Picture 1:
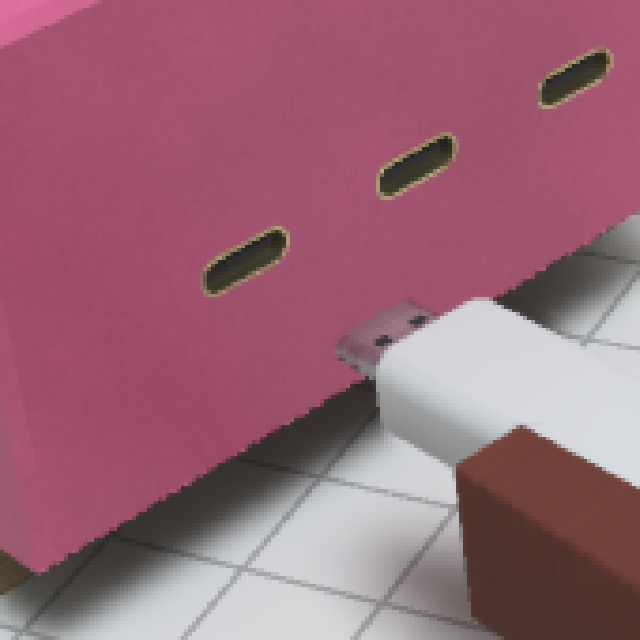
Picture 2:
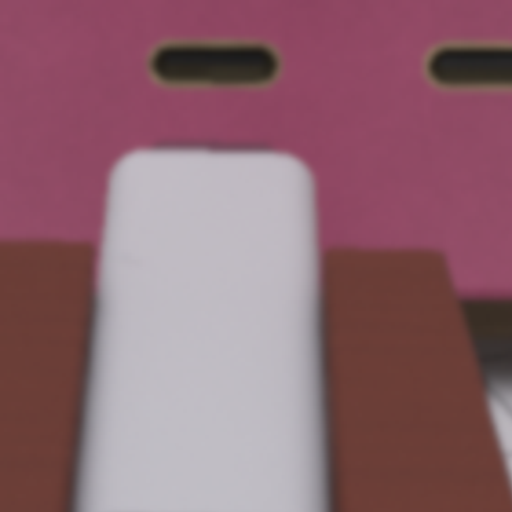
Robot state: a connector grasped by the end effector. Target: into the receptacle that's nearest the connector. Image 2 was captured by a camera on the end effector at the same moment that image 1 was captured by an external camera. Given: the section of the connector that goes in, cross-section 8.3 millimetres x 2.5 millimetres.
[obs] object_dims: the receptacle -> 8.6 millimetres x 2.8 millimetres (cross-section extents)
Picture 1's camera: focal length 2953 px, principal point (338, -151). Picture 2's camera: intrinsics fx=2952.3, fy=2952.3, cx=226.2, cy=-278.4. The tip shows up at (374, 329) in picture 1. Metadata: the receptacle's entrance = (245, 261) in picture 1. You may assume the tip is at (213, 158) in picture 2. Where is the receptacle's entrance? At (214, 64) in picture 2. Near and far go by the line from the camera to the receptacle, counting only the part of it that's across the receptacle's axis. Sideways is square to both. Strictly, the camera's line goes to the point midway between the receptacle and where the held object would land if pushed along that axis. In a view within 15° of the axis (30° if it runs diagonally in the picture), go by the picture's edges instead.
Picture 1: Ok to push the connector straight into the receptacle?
Yes. It's lined up and straight, so push it straight in.
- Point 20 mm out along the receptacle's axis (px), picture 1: (409, 348)
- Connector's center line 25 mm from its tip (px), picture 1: (604, 455)
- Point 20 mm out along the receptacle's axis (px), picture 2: (211, 185)
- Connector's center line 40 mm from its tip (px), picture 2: (202, 489)
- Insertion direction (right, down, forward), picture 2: [0.01, -0.26, 0.97]
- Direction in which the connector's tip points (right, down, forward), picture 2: [0.01, -0.27, 0.96]
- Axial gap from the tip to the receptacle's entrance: 15.9 mm
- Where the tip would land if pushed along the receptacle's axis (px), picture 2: (215, 64)
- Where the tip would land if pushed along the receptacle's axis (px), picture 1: (245, 261)
